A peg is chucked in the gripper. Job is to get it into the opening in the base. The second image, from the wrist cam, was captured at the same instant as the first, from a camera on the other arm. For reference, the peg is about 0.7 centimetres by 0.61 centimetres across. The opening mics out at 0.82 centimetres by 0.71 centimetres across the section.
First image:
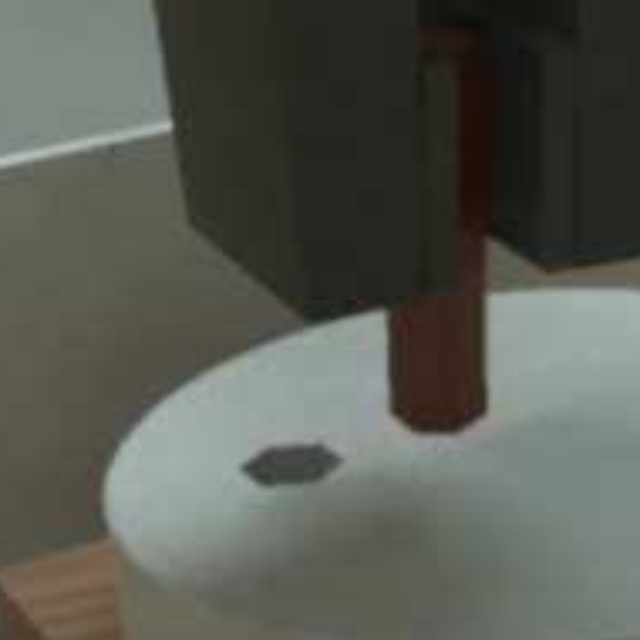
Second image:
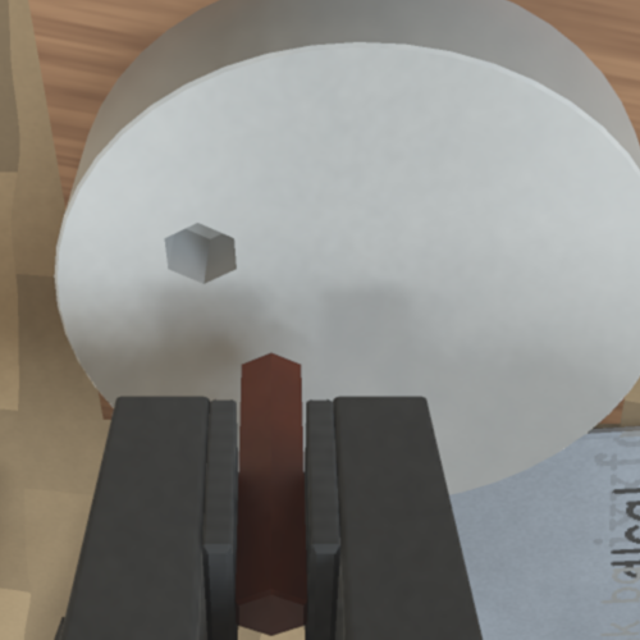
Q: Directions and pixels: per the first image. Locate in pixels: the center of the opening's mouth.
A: (291, 464)

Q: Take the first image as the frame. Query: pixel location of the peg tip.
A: (438, 417)

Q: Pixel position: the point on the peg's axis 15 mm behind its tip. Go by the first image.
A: (434, 217)

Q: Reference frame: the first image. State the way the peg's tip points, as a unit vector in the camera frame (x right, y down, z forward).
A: [0.02, 0.89, 0.47]

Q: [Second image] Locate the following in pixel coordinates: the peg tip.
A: (271, 373)

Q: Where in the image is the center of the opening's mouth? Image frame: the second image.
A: (200, 253)

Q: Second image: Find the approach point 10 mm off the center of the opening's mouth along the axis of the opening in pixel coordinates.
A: (190, 322)

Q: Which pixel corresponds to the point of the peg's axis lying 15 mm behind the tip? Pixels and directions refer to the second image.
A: (271, 496)

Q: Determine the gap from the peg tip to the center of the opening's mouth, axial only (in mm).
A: 6 mm

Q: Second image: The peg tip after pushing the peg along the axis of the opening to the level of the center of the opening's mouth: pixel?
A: (273, 334)

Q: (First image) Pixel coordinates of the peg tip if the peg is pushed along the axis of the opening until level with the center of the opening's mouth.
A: (444, 490)

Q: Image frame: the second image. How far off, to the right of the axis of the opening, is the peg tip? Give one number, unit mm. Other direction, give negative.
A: +8

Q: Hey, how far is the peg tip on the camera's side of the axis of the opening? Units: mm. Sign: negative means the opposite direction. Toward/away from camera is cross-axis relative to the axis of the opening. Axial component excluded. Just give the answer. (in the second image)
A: -10

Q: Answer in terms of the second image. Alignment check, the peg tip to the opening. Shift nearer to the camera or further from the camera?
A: nearer

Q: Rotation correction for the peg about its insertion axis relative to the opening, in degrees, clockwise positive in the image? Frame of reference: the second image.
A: -2.5

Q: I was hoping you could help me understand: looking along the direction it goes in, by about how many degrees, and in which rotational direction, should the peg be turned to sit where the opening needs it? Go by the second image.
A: 2.5° counterclockwise

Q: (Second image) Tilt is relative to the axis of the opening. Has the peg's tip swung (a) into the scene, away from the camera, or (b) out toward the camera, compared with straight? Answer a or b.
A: b

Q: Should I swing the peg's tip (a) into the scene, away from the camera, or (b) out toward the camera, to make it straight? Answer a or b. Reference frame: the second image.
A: a
